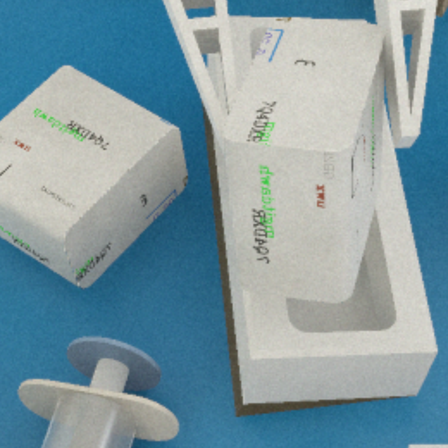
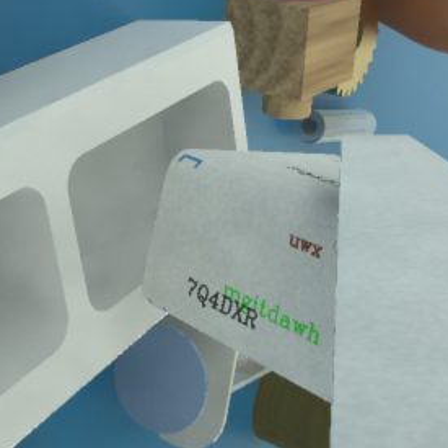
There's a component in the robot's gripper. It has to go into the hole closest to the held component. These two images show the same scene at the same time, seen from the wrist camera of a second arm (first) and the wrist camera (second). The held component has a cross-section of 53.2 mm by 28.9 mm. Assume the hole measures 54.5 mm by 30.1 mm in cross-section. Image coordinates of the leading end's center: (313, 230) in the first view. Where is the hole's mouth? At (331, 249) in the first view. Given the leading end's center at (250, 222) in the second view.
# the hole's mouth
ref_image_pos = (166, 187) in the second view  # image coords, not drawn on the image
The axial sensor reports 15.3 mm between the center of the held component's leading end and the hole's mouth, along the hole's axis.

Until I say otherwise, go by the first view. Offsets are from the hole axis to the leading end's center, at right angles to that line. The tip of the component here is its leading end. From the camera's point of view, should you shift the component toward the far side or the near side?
The far side

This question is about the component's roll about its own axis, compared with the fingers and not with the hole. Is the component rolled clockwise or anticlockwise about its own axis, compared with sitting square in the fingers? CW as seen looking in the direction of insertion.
clockwise

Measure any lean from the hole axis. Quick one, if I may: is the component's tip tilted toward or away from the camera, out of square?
Toward

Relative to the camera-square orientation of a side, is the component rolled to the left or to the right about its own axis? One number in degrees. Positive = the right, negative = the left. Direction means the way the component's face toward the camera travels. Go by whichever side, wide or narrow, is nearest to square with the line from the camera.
-13

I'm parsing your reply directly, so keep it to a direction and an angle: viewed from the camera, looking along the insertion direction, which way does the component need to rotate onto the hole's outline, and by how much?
counterclockwise 20°

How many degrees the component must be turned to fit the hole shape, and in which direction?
20° counterclockwise

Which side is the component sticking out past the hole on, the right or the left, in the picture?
left

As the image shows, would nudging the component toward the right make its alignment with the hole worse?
No
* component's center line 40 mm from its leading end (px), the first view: (309, 93)
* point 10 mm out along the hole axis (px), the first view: (337, 227)
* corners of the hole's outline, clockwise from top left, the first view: (268, 174), (368, 173), (399, 329), (290, 333)
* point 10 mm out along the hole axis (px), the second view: (209, 191)
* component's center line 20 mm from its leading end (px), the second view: (331, 257)
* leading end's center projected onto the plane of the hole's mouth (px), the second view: (185, 214)
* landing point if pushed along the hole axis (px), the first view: (305, 264)

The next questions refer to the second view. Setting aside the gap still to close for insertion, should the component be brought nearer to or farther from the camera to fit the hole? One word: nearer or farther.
nearer

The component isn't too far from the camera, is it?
Yes, it is.

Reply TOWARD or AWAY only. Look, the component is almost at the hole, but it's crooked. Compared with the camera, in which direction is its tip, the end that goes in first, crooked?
AWAY

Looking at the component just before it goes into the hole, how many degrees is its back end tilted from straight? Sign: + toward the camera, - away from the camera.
+9°

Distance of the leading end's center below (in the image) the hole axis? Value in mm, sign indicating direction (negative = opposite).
5.0

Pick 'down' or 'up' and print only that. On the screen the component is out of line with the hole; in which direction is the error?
down
